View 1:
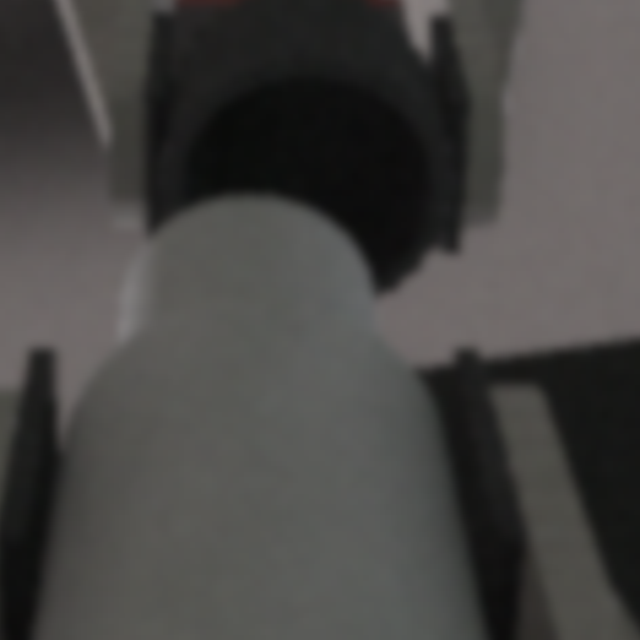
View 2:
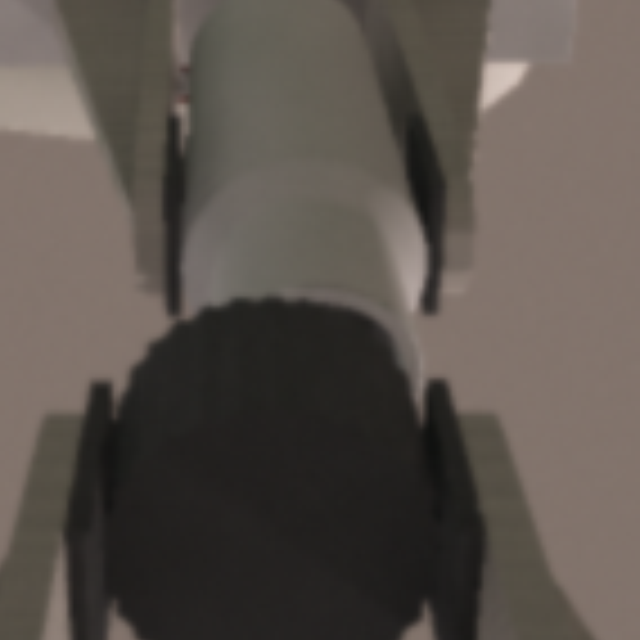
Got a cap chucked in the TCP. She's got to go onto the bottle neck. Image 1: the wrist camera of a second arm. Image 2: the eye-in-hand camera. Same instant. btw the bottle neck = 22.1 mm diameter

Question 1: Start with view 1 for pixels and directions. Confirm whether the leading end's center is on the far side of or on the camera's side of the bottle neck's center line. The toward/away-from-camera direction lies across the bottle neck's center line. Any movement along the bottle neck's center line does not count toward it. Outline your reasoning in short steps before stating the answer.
View 1: leading end at [306, 192], bottle neck at [247, 307]
View 2: leading end at [267, 428], bottle neck at [317, 379]
Let g be the gap along the axis, d the offset away from view 1's camera, and s the offset to the right in view 1
s ≈ 6.0 mm
In view 1 it looks 10.6 mm out along the axis: 0.49 g - 0.87 d + 0.03 s = 10.6
In view 2 it looks 3.9 mm out along the axis: 0.54 g + 0.83 d - 0.17 s = 3.9
Solving: g = 14.8 mm, d = -3.7 mm
=> camera's side
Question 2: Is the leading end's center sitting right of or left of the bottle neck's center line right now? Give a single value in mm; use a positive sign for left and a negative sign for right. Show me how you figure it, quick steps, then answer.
Leading end at [306, 192], bottle neck at [247, 307]
Gap along the axis ≈ 14.8 mm
Pushed straight on, it lands at [314, 266]
Its miss has a component of 69.1 px right
Scale that way ≈ 11.44 px/mm
Offset = 69.1 / 11.44 = 6.0 mm
=> -6.0
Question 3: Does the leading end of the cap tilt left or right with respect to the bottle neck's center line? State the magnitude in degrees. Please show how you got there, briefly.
Leading end at [306, 192]
10 mm back along its center line: [303, 146]
If it were straight, that would be at [301, 148]
The difference has a component of 1.9 px right
At about 10.04 px/mm, that's 1.9 / 10.04 = 0.2 mm
Its back end leans asin(0.2 / 10) = 1° that way, so its leading end points left
=> left, 1 deg
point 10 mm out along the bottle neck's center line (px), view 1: [246, 253]
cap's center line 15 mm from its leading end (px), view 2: [271, 527]
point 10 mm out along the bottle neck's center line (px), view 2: [324, 435]
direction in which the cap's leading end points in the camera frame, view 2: [-0.02, -0.40, 0.92]
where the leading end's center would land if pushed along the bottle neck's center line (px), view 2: [262, 346]
